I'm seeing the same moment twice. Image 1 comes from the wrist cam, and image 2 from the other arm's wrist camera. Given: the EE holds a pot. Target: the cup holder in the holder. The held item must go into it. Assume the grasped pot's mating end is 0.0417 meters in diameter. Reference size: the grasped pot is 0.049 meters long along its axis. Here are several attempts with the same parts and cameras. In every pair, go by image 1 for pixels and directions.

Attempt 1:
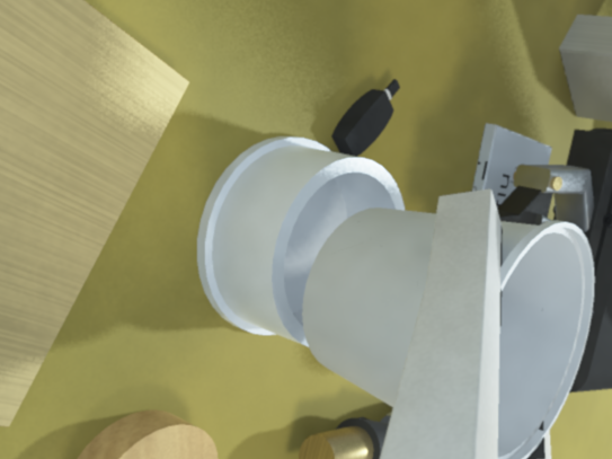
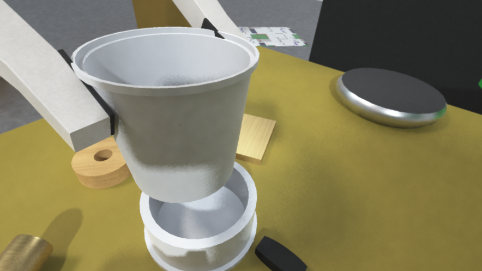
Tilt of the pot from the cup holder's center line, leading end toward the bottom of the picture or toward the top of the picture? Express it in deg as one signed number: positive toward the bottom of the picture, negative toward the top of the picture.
0
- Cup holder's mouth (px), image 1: (347, 255)
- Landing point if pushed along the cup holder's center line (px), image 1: (328, 278)

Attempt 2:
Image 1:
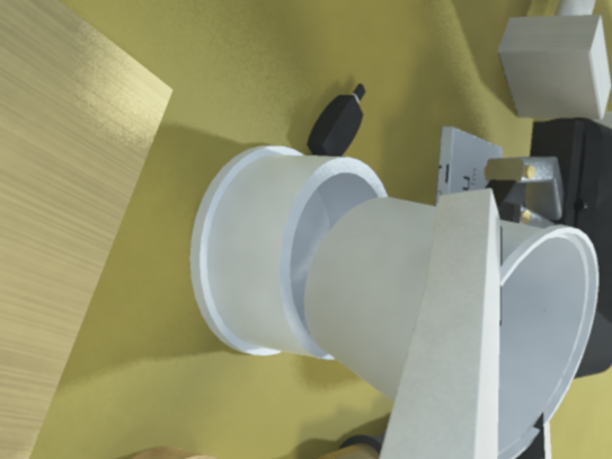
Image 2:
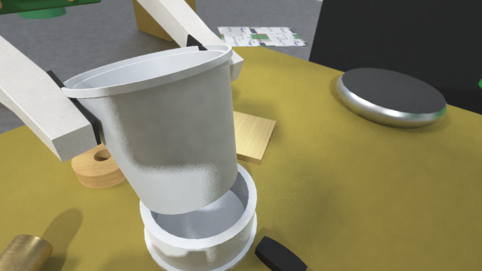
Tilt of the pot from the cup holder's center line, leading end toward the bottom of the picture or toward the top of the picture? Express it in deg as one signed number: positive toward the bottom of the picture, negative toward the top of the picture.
-13
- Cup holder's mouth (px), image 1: (345, 259)
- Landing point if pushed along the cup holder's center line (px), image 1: (341, 275)

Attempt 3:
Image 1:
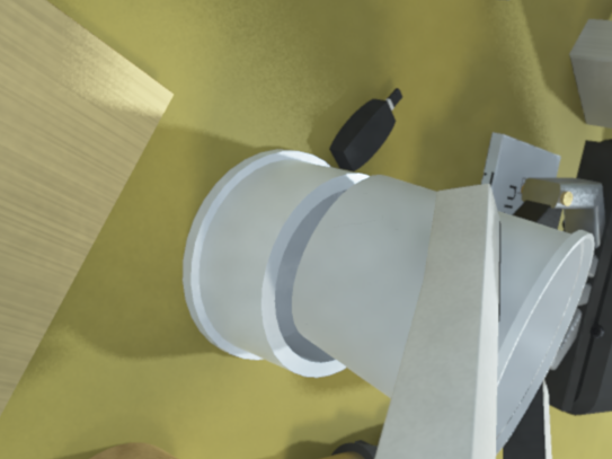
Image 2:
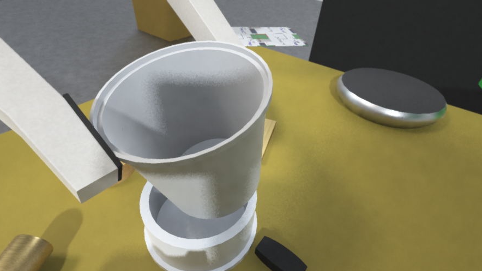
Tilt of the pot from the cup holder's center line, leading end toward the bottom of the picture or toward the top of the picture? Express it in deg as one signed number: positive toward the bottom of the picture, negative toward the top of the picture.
-8
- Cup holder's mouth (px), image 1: (344, 277)
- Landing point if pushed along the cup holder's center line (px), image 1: (332, 252)

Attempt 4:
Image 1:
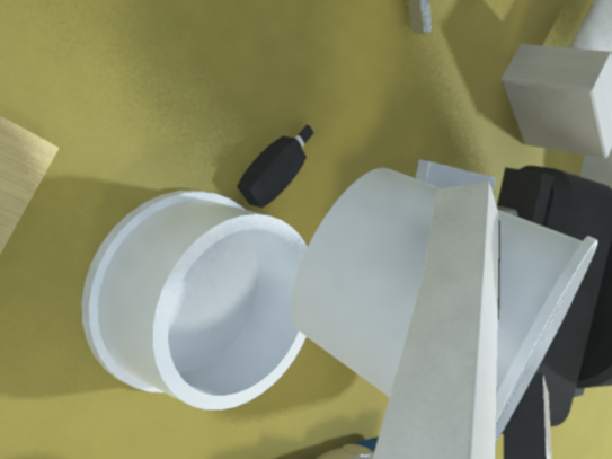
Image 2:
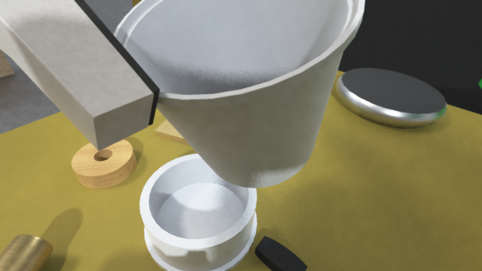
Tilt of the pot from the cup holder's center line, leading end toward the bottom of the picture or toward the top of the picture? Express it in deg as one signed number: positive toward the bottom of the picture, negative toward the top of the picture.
-10
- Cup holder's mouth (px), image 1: (245, 313)
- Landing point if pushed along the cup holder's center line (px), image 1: (252, 224)

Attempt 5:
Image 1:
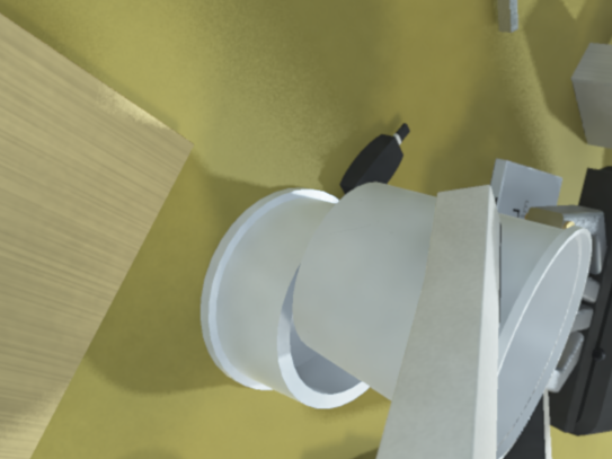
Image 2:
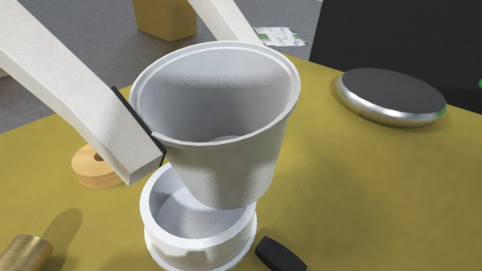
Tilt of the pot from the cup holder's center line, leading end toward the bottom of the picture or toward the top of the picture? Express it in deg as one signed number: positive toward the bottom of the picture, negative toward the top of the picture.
-5
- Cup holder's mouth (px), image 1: (354, 312)
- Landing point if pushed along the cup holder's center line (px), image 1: (336, 262)

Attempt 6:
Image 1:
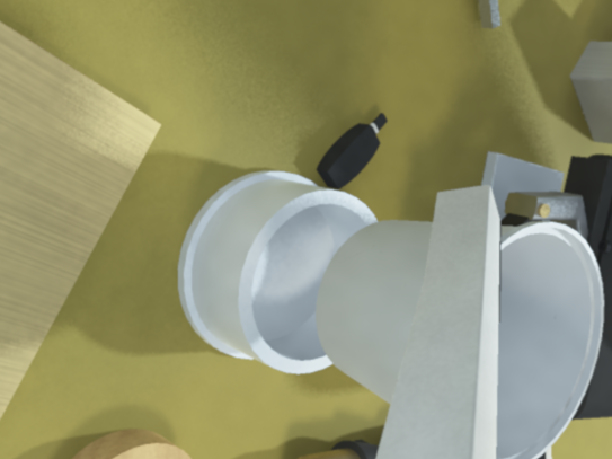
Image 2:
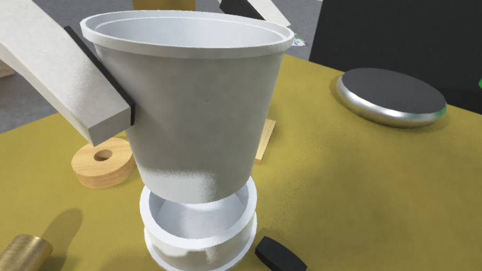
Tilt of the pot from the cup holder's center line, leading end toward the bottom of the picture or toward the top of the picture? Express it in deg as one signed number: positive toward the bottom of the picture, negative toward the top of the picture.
0
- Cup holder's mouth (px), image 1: (321, 283)
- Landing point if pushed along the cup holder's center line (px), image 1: (328, 281)
